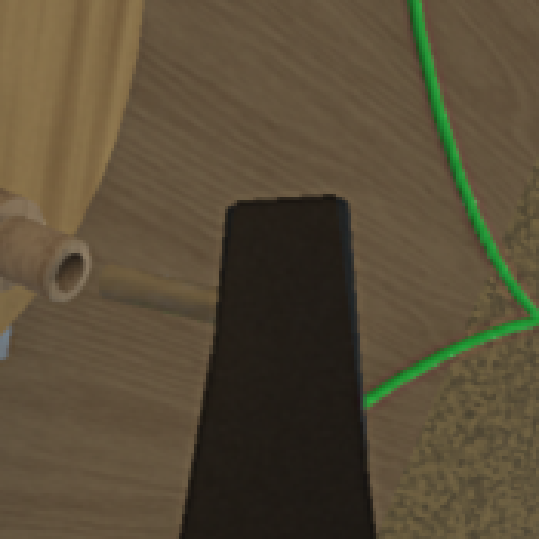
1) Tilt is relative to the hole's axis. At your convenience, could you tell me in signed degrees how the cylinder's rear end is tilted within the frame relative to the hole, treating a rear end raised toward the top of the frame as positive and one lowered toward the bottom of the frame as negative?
+8°

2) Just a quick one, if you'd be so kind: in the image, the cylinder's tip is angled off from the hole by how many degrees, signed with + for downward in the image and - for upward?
+8°

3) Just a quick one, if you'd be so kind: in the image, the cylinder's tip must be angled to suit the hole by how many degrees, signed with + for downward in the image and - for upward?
-8°

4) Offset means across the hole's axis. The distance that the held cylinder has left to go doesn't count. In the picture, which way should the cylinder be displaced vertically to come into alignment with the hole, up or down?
Down
